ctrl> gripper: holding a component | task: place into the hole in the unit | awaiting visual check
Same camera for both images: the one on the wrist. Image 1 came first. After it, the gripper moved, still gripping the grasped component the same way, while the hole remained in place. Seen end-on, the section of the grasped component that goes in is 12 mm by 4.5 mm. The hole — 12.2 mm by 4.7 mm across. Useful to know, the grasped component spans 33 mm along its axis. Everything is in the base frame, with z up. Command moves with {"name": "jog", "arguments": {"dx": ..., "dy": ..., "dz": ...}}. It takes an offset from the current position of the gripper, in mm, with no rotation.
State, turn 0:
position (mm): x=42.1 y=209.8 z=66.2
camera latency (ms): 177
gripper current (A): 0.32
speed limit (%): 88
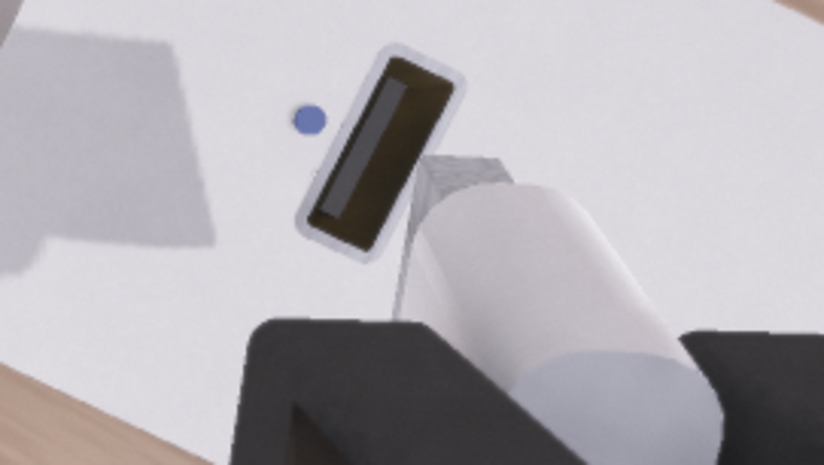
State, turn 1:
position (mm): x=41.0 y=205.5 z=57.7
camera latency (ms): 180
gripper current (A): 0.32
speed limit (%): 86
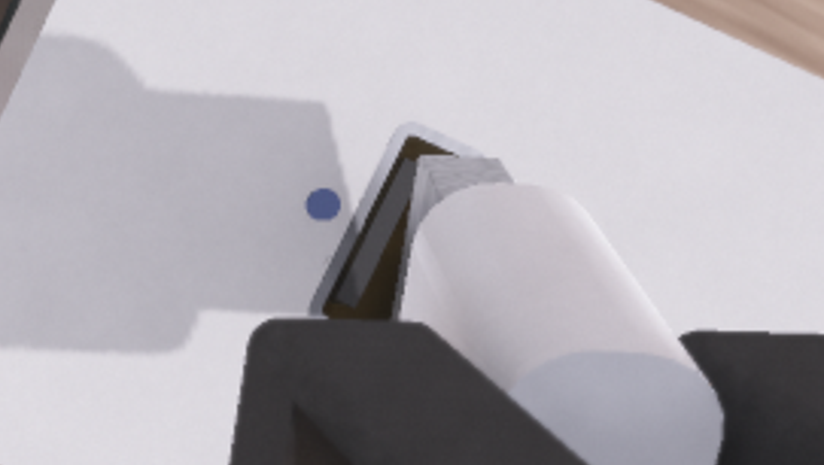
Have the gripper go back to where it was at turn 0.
{"name": "jog", "arguments": {"dx": 1.1, "dy": 4.3, "dz": 8.5}}
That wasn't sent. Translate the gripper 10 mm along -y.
{"name": "jog", "arguments": {"dx": 0.0, "dy": -10.0, "dz": 0.0}}
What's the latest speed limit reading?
86%
